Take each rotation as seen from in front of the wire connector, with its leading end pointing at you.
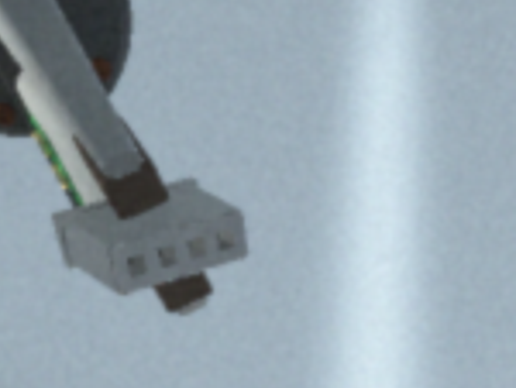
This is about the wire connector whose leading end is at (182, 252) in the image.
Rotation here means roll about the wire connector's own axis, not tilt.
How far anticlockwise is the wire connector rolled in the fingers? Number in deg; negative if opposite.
-17
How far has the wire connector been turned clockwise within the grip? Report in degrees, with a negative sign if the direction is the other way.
17
